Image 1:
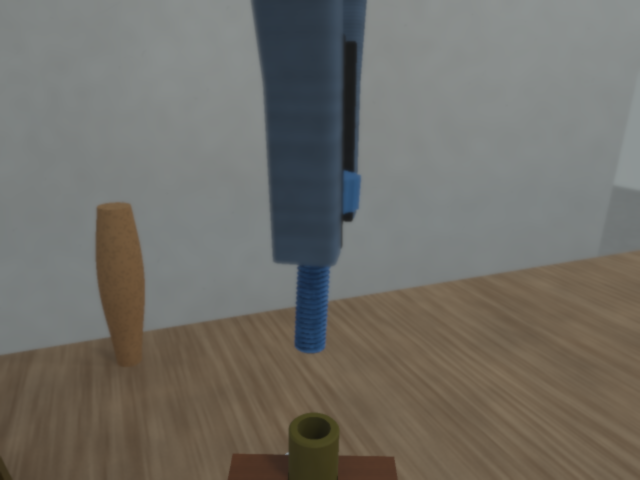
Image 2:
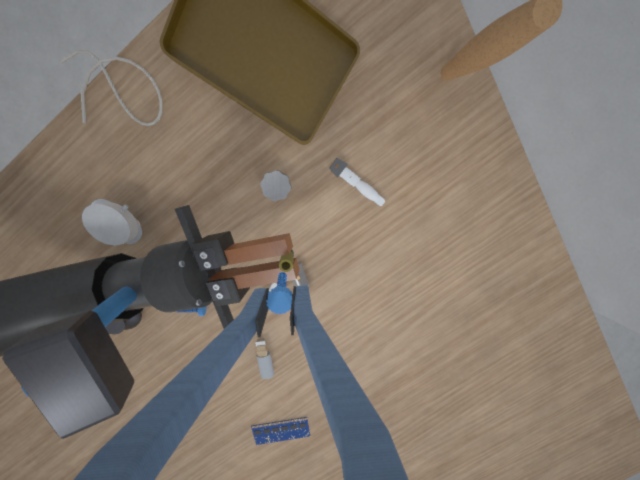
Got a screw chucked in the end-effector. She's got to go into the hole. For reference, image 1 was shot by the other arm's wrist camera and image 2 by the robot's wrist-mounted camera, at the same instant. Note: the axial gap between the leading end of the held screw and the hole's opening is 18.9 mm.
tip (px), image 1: (309, 346)
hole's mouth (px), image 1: (314, 427)
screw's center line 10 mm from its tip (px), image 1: (312, 296)
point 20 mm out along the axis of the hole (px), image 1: (315, 338)
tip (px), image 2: (282, 275)
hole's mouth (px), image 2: (285, 265)
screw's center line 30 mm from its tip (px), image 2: (280, 300)
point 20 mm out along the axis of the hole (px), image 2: (283, 277)
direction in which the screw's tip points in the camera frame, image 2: [-0.11, -0.31, 0.95]
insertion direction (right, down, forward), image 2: [-0.07, -0.29, 0.96]
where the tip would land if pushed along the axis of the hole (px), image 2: (284, 264)
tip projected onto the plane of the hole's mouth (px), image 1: (308, 430)

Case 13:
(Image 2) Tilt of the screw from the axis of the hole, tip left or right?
left

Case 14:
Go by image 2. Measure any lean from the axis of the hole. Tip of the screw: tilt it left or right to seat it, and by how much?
Right by 2°

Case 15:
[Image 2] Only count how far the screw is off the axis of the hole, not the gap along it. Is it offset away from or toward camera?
Toward

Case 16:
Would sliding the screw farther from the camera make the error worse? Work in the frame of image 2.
No

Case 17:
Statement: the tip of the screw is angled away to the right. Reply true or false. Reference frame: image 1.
false
